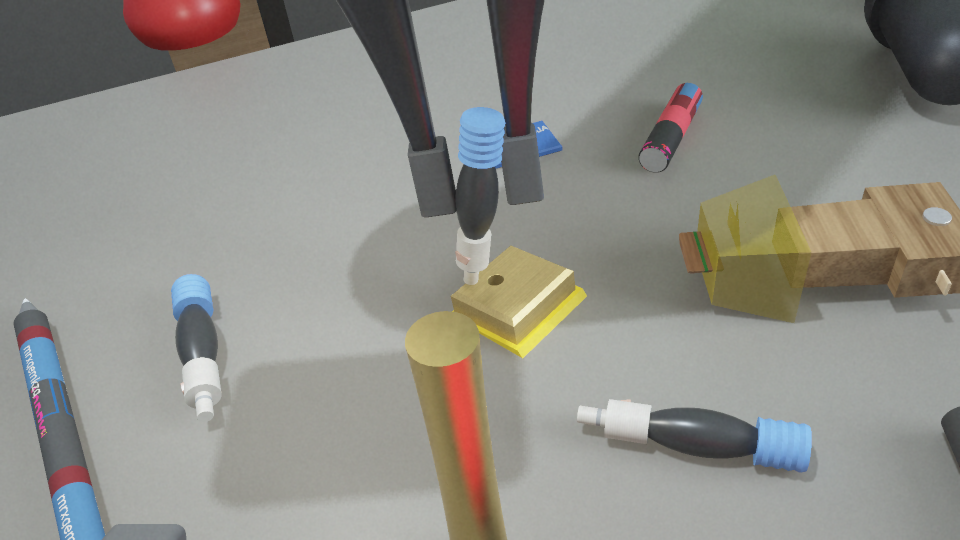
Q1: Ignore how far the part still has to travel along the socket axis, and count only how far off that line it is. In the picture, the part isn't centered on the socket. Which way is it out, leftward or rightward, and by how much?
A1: Leftward, 7 mm

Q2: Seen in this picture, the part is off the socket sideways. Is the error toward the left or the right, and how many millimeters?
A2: Toward the left, 7 mm

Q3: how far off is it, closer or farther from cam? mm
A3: farther, 1 mm

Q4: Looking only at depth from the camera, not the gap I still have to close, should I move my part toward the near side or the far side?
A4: Toward the near side.

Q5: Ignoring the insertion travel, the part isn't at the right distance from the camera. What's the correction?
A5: Bring it closer to the camera.

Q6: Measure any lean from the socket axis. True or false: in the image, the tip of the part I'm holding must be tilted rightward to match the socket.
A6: True

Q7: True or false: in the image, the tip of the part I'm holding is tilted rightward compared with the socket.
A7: False

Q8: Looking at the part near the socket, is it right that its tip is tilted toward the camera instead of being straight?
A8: No

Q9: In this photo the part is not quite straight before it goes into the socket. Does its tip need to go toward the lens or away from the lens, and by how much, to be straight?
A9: Toward the lens, 2°

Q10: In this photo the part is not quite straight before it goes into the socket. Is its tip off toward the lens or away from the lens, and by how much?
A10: Away from the lens, 2°
